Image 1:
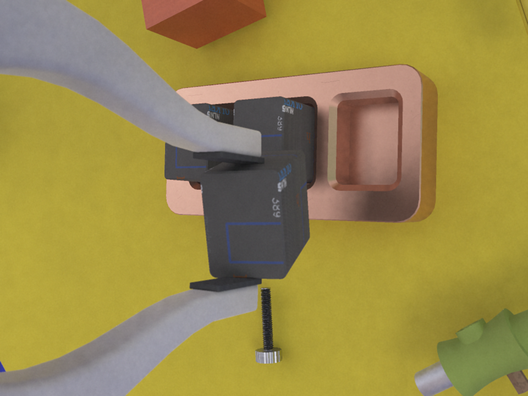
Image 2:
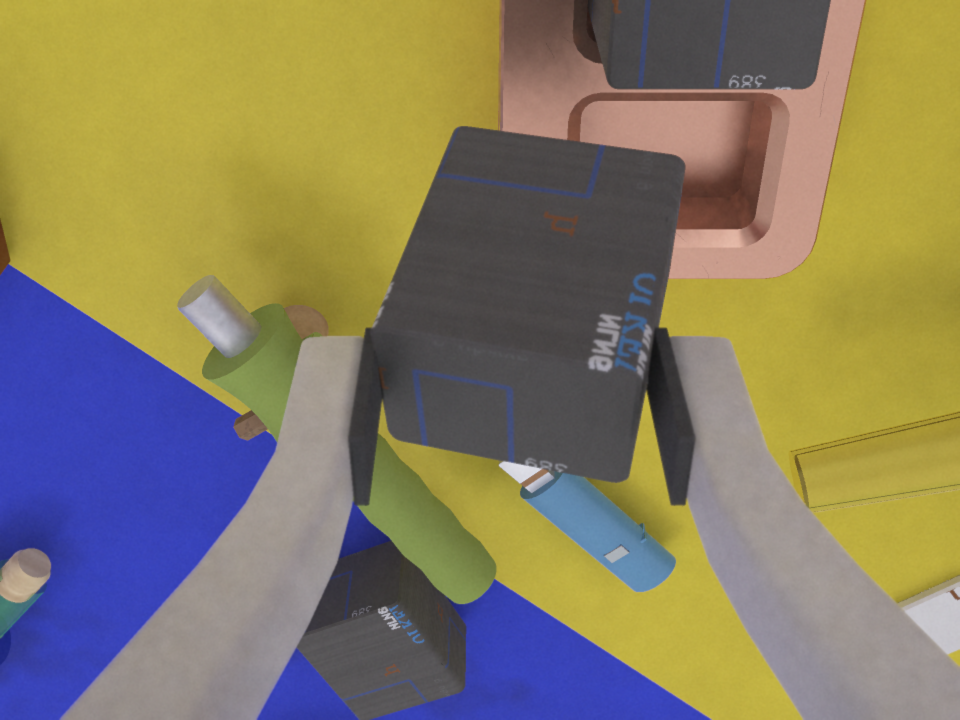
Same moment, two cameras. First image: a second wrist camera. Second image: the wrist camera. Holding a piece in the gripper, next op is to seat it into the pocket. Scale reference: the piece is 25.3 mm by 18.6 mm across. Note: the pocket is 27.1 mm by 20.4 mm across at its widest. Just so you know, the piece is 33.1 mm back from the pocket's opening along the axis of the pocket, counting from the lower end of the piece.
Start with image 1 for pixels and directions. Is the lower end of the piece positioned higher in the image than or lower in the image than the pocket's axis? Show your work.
Leading end at (274, 196), pocket at (363, 140)
Gap along the axis ≈ 33.1 mm
Pushed straight in, it lands at (326, 199)
Its miss has a component of 63.3 px toward the bottom of the picture
Scale that way ≈ 3.17 px/mm
Offset = 63.3 / 3.17 = 20.0 mm
=> lower
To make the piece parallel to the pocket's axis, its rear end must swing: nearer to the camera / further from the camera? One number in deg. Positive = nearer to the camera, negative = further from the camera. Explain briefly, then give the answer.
Leading end at (274, 196)
20 mm back along its center line: (254, 215)
If it were straight, that would be at (232, 194)
The difference has a component of 21.3 px nearer to the camera
At about 3.45 px/mm, that's 21.3 / 3.45 = 6.2 mm
Its rear end leans asin(6.2 / 20) = 18° that way, so its leading end points further from the camera
=> -18
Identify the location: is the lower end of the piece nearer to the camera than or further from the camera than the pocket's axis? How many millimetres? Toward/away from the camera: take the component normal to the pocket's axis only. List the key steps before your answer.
Image 1: leading end at (274, 196), pocket at (363, 140)
Image 2: leading end at (565, 202), pocket at (672, 173)
Let g be the gap along the axis, d the offset away from image 1's camera, and s the offset downward in image 1
s ≈ 20.0 mm
In image 1 it looks 18.9 mm out along the axis: 0.39 g + 0.91 d - 0.13 s = 18.9
In image 2 it looks -1.1 mm out along the axis: 0.46 g - 0.76 d - 0.46 s = -1.1
Solving: g = 33.2 mm, d = 9.4 mm
=> 9.4 mm further
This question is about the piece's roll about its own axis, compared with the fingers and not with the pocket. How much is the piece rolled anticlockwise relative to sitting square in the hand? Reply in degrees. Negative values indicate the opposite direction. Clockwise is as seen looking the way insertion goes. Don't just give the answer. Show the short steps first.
Across its leading end, its midline runs from (271, 152) to (277, 239)
Square in the fingers, that would run from (272, 152) to (276, 239)
So it's rolled about 2° anticlockwise
=> 2
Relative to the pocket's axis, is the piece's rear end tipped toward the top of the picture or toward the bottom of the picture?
down
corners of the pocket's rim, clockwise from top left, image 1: (334, 99), (396, 94), (394, 184), (332, 184)
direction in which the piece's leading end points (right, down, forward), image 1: [0.26, -0.23, 0.94]
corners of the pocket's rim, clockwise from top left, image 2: (583, 106), (778, 106), (756, 235), (575, 235)
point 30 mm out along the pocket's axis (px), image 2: (709, 281)
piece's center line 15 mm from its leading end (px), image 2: (536, 299)
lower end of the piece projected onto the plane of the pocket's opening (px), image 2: (549, 91)
